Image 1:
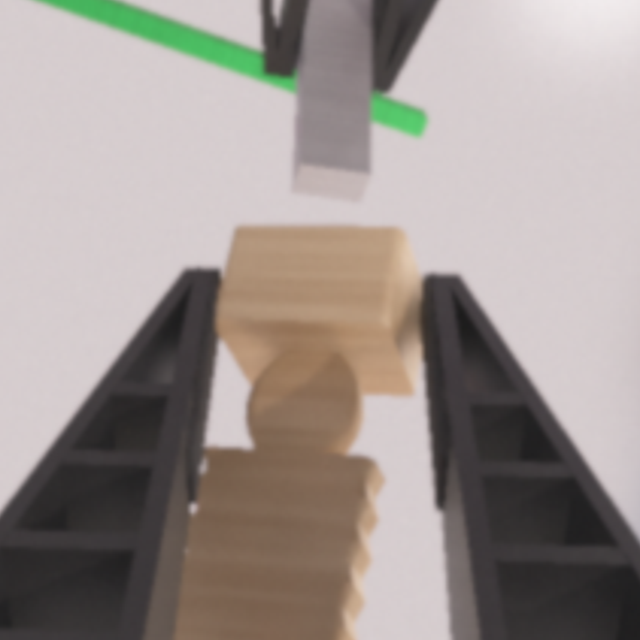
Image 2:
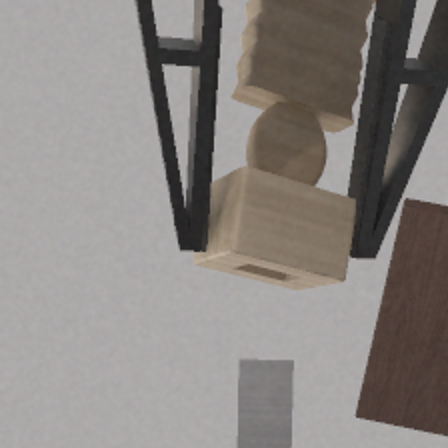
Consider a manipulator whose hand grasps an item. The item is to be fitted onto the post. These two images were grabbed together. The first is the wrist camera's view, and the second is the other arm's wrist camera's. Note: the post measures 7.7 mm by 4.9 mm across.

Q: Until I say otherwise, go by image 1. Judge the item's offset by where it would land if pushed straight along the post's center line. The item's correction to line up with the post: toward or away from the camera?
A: Away
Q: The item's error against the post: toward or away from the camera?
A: Toward
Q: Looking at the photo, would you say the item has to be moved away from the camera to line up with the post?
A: Yes
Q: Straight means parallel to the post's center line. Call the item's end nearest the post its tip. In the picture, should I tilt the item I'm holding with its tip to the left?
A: Yes
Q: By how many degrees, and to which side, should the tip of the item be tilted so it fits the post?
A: 9° to the left
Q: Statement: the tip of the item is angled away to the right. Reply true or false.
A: true
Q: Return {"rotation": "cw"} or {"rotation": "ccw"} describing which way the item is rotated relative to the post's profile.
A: {"rotation": "ccw"}
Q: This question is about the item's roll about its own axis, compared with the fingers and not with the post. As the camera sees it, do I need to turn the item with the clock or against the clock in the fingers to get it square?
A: with
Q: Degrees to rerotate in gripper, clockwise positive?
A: +15°
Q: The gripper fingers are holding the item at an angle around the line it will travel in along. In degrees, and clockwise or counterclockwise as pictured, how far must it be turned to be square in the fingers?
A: 15 degrees, clockwise
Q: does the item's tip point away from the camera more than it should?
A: no
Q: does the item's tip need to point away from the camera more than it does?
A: yes
